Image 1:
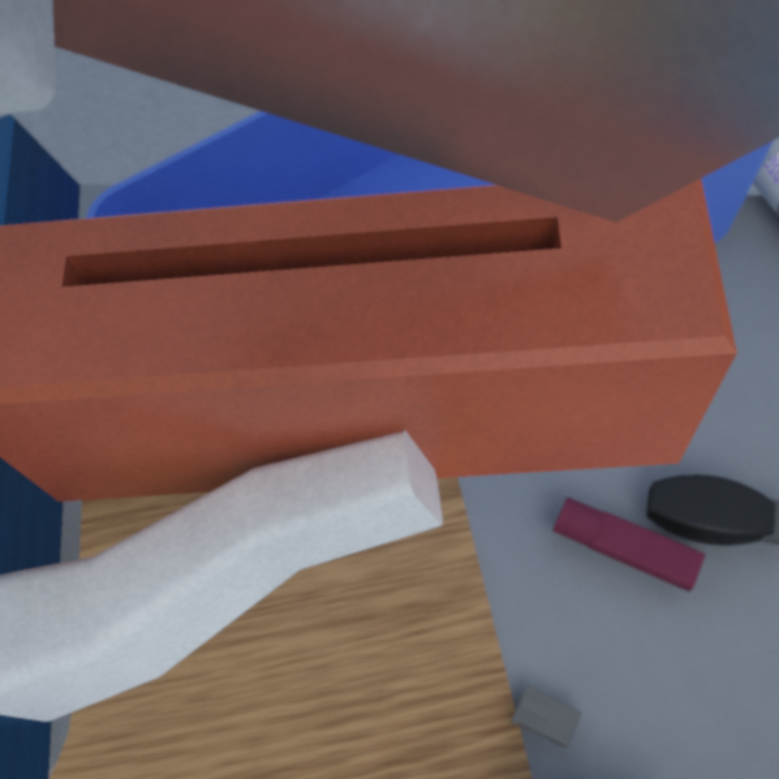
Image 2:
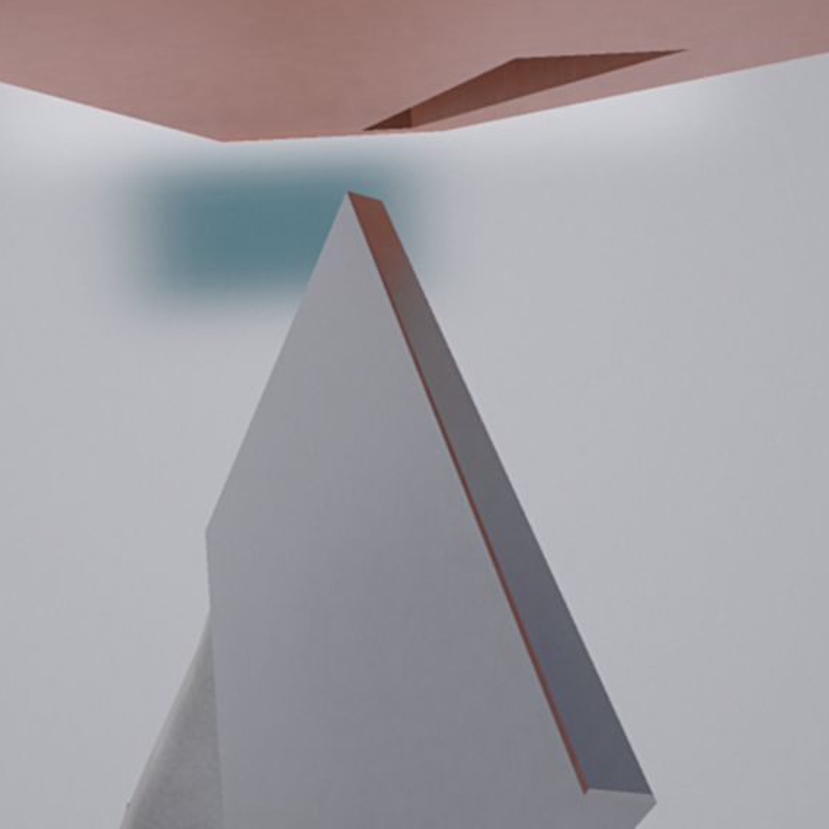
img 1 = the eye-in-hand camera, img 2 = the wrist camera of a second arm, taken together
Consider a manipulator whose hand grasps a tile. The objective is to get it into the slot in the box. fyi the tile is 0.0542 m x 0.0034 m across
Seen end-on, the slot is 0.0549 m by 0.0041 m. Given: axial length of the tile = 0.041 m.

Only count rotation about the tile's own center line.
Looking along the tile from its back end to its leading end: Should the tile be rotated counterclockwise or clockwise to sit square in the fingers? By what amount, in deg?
15.1° counterclockwise
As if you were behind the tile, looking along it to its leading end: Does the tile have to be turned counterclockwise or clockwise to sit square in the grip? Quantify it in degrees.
15.1° counterclockwise
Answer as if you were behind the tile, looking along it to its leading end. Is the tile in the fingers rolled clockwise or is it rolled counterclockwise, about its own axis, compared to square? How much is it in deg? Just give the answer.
15.1° clockwise
